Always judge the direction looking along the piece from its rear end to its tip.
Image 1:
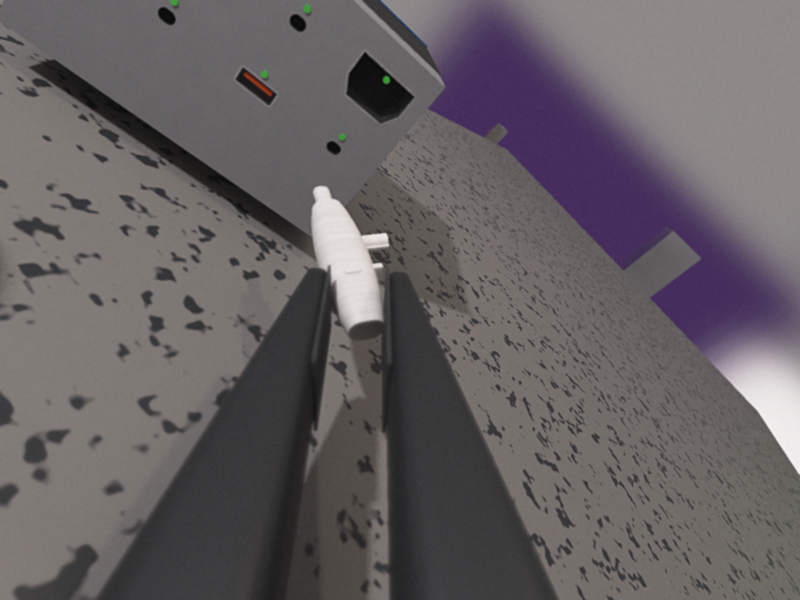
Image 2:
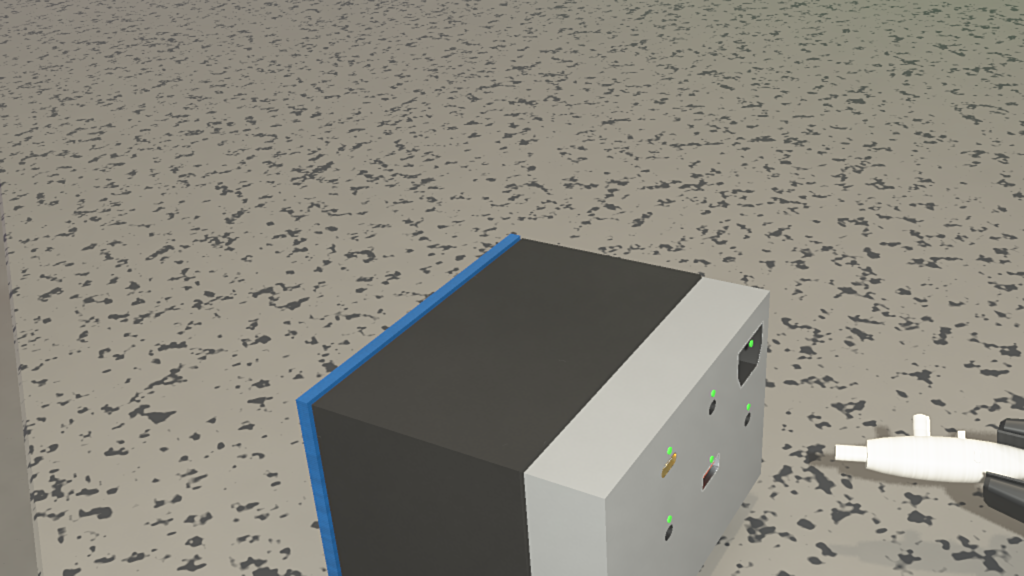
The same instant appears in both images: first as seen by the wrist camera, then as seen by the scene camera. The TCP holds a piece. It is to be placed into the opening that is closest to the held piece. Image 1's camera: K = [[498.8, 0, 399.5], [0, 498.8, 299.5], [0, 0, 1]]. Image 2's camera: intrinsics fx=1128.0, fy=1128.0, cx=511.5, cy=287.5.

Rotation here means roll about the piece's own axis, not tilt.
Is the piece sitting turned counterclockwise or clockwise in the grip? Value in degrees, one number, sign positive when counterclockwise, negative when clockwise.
-2
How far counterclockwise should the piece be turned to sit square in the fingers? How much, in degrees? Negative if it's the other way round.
2
